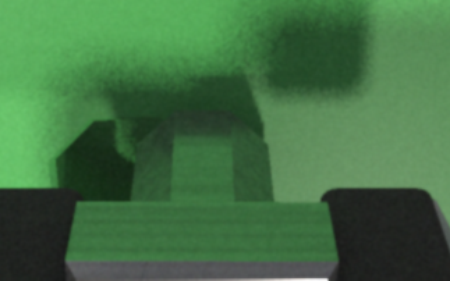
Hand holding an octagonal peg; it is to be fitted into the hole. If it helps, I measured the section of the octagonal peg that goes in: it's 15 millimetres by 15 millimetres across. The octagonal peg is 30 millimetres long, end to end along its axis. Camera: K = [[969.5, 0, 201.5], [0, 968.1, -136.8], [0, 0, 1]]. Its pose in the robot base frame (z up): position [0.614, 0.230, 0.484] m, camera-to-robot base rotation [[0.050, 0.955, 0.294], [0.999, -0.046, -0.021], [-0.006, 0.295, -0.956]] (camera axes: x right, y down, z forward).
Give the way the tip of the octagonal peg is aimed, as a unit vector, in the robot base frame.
[0.00, 0.00, -1.00]
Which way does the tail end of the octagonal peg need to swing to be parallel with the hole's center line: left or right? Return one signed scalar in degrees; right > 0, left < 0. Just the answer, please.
-0.2
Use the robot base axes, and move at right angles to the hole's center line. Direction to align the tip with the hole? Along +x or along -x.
+x
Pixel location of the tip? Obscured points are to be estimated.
(202, 167)
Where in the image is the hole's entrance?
(129, 186)
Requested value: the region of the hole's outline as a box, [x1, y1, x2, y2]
[55, 121, 203, 248]
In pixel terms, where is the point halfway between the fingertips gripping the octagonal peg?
(202, 255)
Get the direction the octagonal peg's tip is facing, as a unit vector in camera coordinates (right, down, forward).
[0.00, -0.30, 0.95]
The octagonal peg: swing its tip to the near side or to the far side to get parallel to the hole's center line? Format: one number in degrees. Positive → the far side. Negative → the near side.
+0.2
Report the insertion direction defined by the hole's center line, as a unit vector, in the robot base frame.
[0.00, 0.00, -1.00]
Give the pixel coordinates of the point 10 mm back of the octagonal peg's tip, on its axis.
(202, 224)
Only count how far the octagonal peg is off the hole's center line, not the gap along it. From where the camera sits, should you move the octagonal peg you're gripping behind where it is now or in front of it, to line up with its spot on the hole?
Behind
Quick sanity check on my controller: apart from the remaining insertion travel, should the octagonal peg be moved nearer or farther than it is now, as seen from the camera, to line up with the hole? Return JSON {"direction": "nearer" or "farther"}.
{"direction": "farther"}
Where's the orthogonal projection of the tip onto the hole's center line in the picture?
(128, 195)
